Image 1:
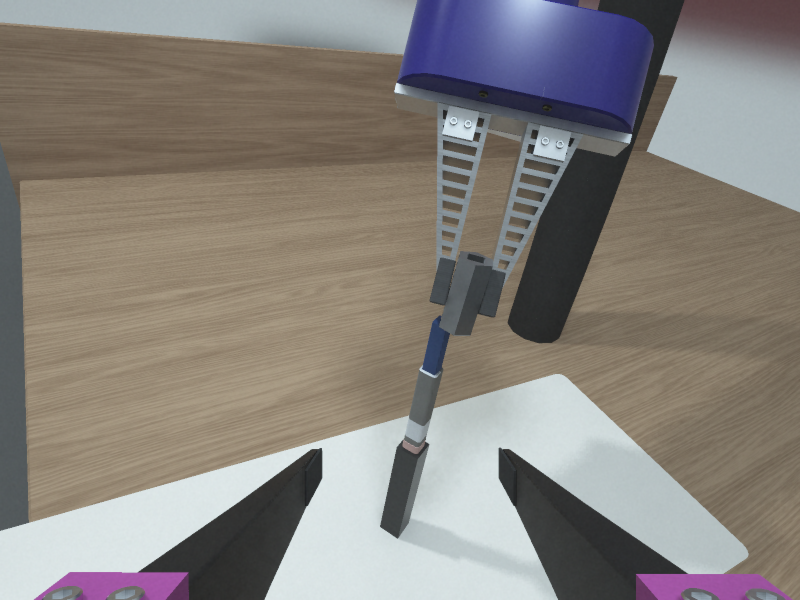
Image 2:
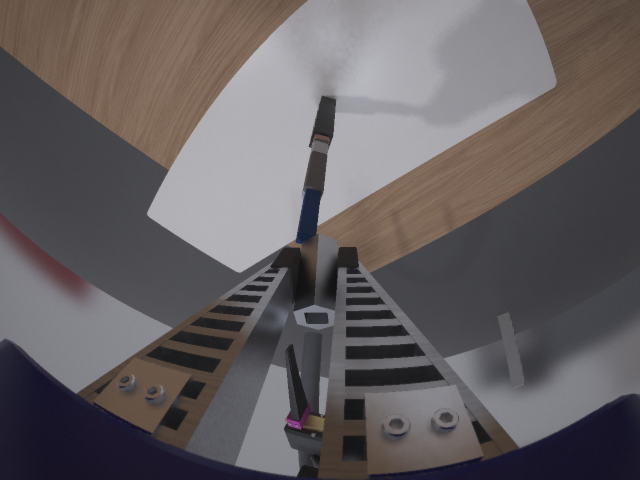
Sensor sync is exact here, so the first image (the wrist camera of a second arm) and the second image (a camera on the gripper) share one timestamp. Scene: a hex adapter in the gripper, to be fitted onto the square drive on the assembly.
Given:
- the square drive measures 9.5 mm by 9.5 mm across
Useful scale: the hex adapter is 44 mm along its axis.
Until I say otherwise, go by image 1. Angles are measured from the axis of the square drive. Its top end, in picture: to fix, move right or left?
left
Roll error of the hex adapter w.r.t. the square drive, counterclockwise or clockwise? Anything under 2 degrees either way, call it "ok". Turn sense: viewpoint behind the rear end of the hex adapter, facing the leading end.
Counterclockwise
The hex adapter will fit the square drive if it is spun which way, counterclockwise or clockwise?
clockwise
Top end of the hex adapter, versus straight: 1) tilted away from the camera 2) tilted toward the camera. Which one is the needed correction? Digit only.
2
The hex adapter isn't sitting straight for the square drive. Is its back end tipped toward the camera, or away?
Away
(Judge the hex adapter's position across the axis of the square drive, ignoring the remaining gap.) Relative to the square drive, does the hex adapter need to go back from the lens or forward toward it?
Back from the lens, 5.1 mm.
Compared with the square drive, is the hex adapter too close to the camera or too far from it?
Too close
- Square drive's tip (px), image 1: (442, 321)
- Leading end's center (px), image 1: (455, 327)
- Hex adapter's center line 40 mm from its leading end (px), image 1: (474, 264)
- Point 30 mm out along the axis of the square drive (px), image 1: (453, 278)
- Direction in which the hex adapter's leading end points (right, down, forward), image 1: [-0.21, 0.87, 0.44]
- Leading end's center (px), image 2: (320, 248)
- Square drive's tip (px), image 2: (305, 239)
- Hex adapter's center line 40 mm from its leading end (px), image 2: (317, 311)
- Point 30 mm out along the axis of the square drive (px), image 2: (298, 288)
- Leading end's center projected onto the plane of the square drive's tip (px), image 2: (320, 245)
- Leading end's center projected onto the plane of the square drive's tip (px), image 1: (454, 329)
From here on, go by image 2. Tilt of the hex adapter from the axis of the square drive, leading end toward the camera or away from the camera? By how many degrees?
Away, 8 degrees
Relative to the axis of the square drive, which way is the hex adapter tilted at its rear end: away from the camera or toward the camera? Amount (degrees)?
Toward, 8 degrees
